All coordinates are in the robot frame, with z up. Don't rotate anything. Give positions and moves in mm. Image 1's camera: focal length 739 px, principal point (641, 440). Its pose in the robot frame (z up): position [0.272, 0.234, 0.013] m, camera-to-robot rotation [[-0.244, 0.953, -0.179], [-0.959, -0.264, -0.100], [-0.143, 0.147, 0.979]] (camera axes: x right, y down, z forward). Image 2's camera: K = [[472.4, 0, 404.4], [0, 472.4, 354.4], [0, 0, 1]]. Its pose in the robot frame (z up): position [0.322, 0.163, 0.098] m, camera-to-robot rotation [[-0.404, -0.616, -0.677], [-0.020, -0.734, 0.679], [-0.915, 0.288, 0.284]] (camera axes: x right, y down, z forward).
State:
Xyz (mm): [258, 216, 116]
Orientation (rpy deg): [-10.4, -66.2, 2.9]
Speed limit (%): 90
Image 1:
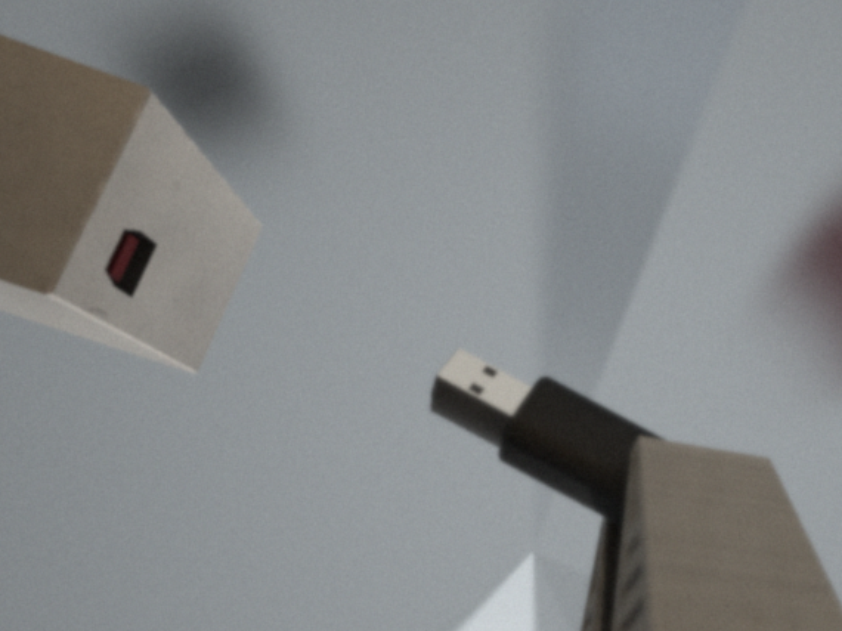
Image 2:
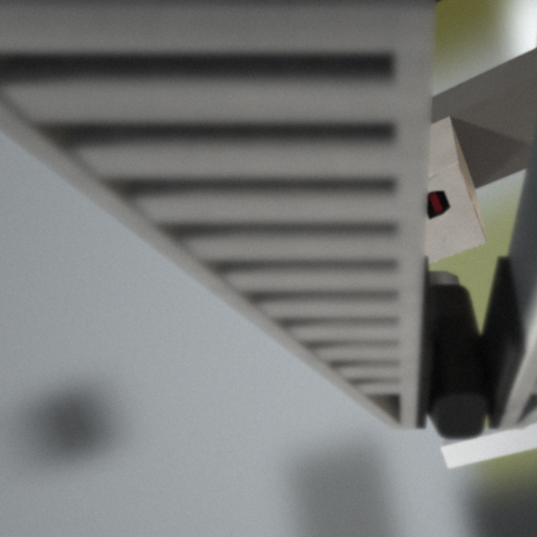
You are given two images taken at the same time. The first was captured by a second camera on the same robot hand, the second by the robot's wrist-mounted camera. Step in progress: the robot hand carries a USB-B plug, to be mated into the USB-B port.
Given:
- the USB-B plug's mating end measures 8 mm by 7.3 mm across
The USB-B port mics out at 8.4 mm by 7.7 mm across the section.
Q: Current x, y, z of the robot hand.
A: [258, 216, 116]
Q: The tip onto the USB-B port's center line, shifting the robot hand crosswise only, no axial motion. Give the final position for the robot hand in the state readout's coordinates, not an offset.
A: [257, 216, 116]
